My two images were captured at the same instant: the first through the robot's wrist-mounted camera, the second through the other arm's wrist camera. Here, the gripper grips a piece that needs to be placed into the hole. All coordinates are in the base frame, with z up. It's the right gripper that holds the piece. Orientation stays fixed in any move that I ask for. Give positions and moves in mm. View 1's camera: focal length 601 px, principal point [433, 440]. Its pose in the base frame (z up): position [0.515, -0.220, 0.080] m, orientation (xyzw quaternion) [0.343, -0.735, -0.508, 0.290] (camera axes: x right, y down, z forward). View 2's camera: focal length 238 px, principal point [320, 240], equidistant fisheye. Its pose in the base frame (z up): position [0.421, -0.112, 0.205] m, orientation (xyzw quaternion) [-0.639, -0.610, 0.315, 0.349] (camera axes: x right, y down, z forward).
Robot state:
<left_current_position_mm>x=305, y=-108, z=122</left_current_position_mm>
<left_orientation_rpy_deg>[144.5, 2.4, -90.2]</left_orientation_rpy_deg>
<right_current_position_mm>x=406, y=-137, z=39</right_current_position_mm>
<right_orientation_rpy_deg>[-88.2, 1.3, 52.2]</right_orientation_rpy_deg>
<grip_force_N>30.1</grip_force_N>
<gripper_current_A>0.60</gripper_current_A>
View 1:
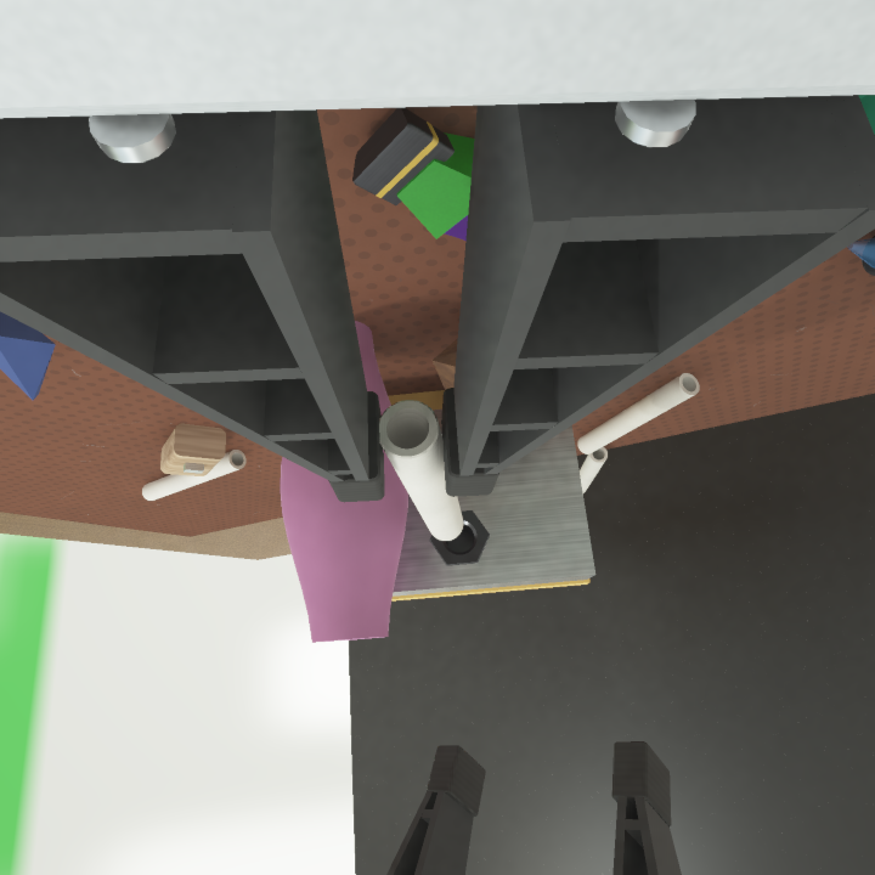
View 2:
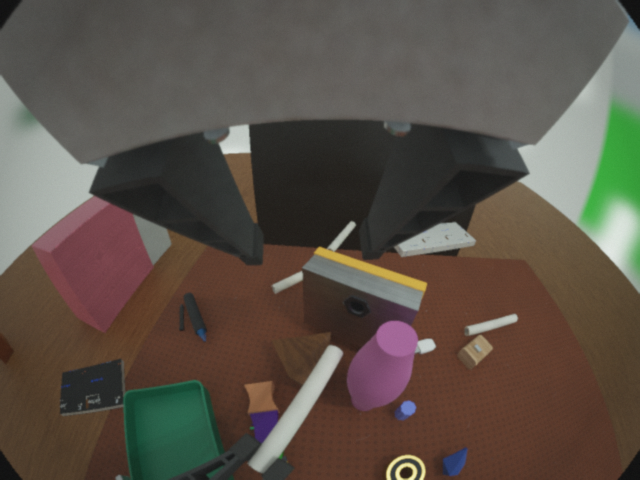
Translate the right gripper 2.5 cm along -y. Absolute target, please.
x=406, y=-162, z=39
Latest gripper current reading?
0.60 A
